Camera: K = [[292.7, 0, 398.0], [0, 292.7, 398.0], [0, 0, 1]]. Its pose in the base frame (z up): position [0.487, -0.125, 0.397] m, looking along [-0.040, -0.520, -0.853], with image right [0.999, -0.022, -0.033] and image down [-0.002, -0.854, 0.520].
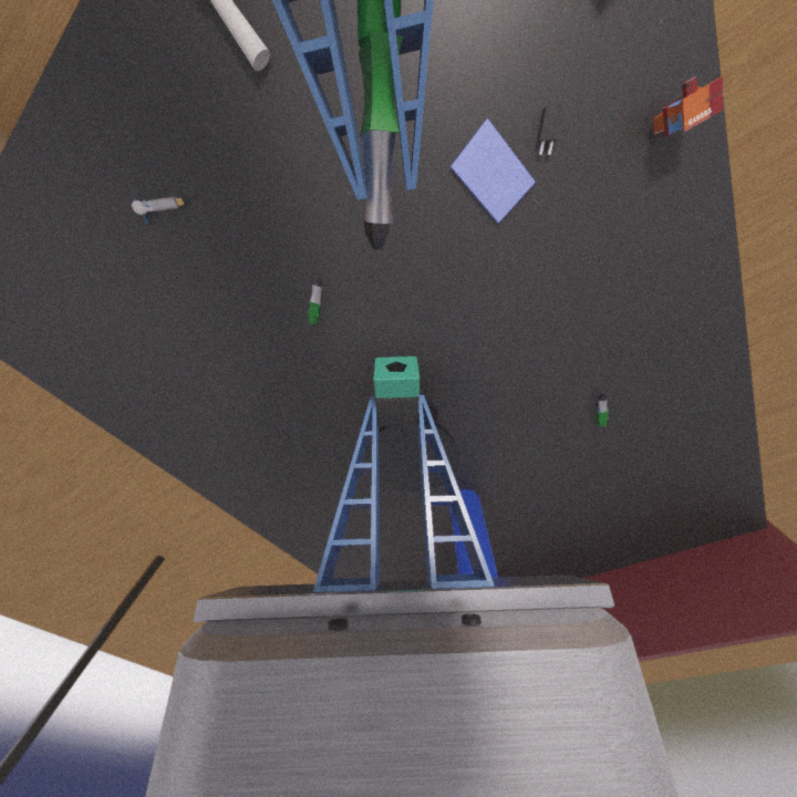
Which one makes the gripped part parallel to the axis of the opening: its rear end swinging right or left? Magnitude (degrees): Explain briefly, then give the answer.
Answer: Tip at (377, 248)
30 mm back along its center line: (378, 118)
If it were straight, that would be at (369, 118)
The difference has a component of 8.5 px right
At about 3.9 px/mm, that's 8.5 / 3.9 = 2.2 mm
Its rear end leans asin(2.2 / 30) = 4° that way, so its tip points left
=> left, 4°
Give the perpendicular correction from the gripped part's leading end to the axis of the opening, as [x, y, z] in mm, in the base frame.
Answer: [4.8, -0.1, 1.8]
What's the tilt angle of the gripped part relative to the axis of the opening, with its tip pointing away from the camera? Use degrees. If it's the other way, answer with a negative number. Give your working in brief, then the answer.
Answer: If it were straight, the gripped part would be seen about 82° from end-on
It's seen about 81° from end-on
Its rear end leans 82 - 81 = 1° towards the camera, so its tip points away from the camera
=> 1
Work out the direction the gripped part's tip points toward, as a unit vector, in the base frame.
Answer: [-0.07, -0.99, -0.07]
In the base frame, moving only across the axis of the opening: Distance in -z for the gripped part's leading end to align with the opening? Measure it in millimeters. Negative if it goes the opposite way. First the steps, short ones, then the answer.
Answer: Move right ≈ 4.6 mm, along [1.00, 0.01, -0.08]
Move away from the camera ≈ -2.2 mm, along [-0.08, 0.07, -0.99]
z: 4.6 × -0.08 + -2.2 × -0.99 = 1.8 mm
=> -1.8
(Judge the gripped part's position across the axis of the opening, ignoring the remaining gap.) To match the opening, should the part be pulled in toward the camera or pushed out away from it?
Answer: Pulled in
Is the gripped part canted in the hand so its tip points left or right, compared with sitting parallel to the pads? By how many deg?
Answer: left, 12°
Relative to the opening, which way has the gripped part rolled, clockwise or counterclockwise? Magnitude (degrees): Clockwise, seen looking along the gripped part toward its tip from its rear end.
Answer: counterclockwise, 15°
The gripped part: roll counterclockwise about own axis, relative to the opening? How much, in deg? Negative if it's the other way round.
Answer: 15
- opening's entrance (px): (396, 367)
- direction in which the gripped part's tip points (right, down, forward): [-0.05, 0.81, 0.58]
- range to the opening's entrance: 11.6 cm
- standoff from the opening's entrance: 41.7 mm
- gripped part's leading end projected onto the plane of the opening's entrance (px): (384, 364)
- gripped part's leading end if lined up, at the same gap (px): (392, 249)
